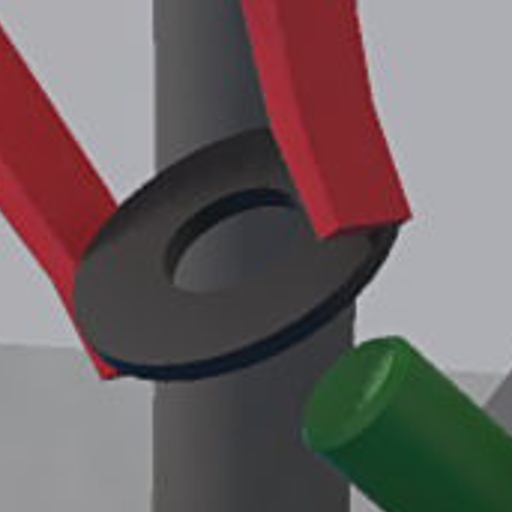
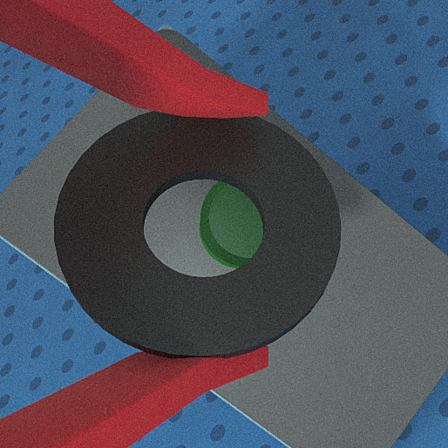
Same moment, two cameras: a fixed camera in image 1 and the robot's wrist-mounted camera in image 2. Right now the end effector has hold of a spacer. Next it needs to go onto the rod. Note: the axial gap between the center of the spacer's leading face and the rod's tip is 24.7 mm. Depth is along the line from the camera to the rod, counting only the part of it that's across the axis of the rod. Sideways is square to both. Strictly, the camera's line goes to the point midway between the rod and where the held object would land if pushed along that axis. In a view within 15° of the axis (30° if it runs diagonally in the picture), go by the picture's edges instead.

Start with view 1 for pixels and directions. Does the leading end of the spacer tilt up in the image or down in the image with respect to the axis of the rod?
Down

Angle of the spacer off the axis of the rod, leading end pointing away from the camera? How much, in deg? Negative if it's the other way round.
+14

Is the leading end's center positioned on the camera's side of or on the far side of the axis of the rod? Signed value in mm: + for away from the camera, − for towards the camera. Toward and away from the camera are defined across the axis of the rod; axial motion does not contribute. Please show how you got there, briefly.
Leading end at (242, 257), rod at (348, 385)
Gap along the axis ≈ 24.7 mm
Pushed straight on, it lands at (343, 347)
Its miss has a component of 28.7 px away from the camera
Scale that way ≈ 2.46 px/mm
Offset = 28.7 / 2.46 = 11.7 mm
Answer: +11.7

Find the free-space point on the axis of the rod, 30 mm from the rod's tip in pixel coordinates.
(222, 274)

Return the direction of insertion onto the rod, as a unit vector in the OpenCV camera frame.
[0.62, 0.60, 0.51]

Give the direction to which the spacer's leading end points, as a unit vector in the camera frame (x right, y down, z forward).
[0.31, 0.68, 0.66]

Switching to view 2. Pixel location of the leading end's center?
(204, 230)

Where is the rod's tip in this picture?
(251, 217)

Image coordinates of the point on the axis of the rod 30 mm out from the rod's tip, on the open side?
(260, 207)

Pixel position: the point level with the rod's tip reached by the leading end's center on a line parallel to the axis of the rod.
(203, 236)

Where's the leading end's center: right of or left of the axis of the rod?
Left

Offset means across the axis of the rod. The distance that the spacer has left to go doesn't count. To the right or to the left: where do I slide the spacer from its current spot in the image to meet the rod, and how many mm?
To the right, 11.4 mm
